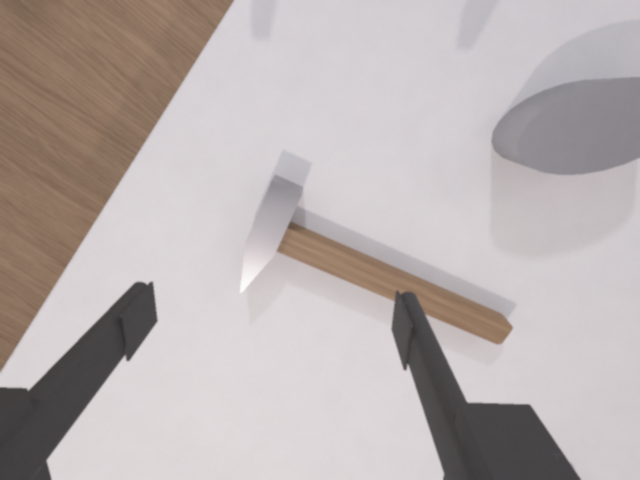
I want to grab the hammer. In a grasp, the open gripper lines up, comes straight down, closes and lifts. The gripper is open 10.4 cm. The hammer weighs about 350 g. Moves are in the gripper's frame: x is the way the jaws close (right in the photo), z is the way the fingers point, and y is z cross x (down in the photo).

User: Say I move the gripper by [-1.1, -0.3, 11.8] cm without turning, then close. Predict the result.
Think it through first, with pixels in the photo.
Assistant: Open fingertips: [204, 215] and [350, 221]
Their height above the table: 2.6 cm
Way in: clear.
Between the pads: nothing. They close 0.3 cm short of it.
Answer: The fingers miss it, and close on air.
